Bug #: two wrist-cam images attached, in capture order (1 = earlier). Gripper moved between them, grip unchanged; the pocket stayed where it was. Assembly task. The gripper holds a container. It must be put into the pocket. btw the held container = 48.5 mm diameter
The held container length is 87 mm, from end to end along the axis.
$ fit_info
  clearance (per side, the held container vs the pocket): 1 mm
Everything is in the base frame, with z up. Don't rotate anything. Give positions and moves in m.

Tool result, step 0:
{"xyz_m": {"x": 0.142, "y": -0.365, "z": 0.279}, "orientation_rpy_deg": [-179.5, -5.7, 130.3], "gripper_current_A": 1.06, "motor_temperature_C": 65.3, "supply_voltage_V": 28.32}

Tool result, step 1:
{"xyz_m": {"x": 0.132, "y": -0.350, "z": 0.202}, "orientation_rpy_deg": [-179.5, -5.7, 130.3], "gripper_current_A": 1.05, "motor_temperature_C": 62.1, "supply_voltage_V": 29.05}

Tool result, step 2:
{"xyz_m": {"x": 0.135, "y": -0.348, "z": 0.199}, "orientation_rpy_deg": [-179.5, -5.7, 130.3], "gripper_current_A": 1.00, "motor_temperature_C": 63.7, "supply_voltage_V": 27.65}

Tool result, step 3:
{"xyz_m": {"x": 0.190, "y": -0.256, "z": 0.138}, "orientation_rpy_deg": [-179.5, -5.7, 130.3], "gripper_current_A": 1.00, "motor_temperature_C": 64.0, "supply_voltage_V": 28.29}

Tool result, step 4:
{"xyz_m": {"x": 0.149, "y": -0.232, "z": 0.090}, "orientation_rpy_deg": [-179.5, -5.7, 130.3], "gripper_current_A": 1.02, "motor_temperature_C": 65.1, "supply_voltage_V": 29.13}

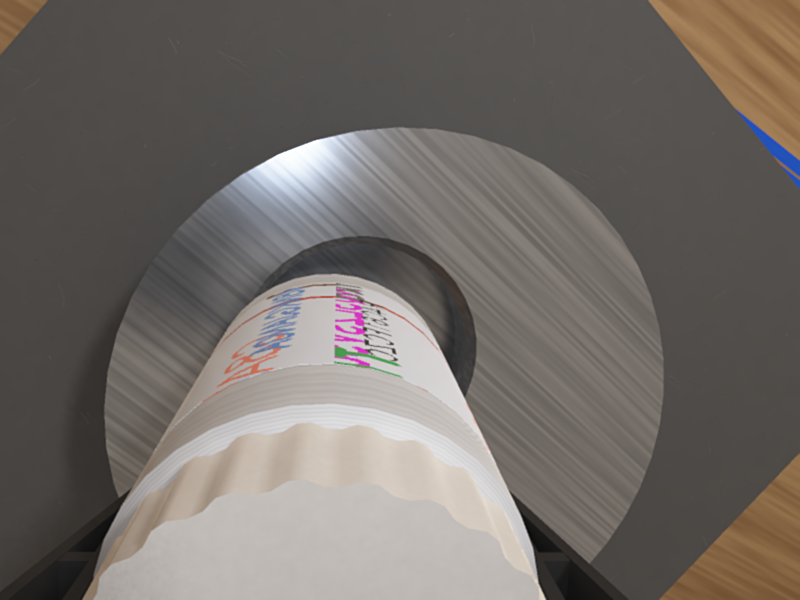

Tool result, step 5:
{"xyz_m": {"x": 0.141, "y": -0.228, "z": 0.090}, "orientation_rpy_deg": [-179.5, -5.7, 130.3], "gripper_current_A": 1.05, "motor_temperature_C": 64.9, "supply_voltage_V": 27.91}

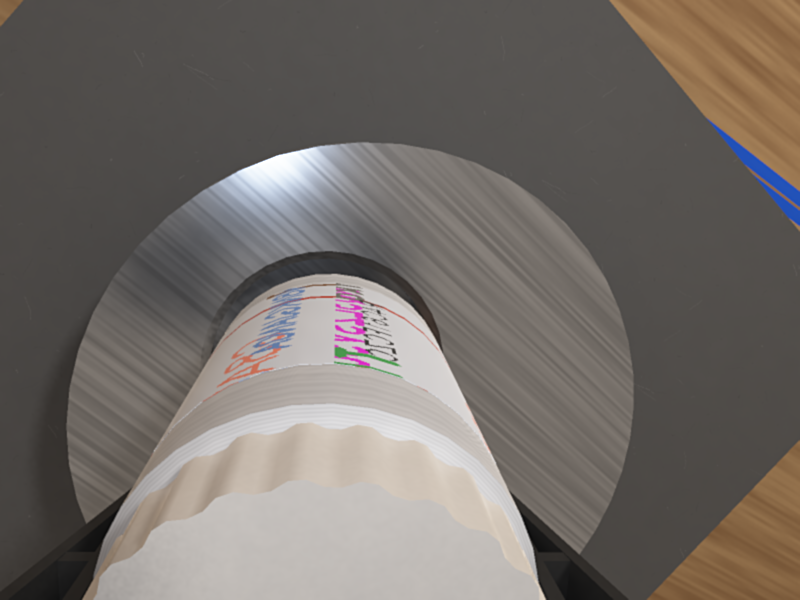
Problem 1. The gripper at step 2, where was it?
{"x": 0.135, "y": -0.348, "z": 0.199}
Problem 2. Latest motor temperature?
64.9 C
